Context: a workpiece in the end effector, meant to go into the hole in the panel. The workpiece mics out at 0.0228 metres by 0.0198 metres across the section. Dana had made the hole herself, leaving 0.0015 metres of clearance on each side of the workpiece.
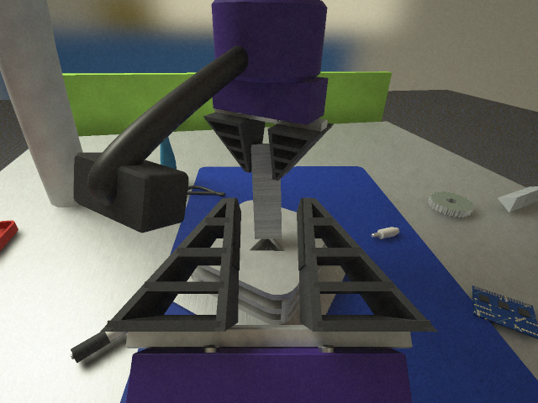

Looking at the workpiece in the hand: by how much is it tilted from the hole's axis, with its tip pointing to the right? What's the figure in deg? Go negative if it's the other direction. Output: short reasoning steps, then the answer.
Tip at (268, 236)
50 mm back along its center line: (266, 178)
If it were straight, that would be at (269, 184)
The difference has a component of 3.6 px to the left
At about 1.25 px/mm, that's 3.6 / 1.25 = 2.9 mm
Its tail end leans asin(2.9 / 50) = 3° that way, so its tip points to the right
Final answer: 3
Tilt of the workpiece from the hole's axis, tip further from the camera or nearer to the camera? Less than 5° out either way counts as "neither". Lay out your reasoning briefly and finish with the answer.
If it were straight, the workpiece would be seen about 52° from end-on
It's seen about 70° from end-on
Its tail end leans 70 - 52 = 18° further from the camera, so its tip points nearer to the camera
Final answer: nearer
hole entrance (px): (267, 243)
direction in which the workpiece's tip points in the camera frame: [0.03, 0.97, 0.23]
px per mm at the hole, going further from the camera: 0.7
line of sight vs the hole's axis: 51°
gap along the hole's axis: 8.3 mm
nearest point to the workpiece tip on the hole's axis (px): (268, 236)
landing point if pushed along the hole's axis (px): (268, 243)
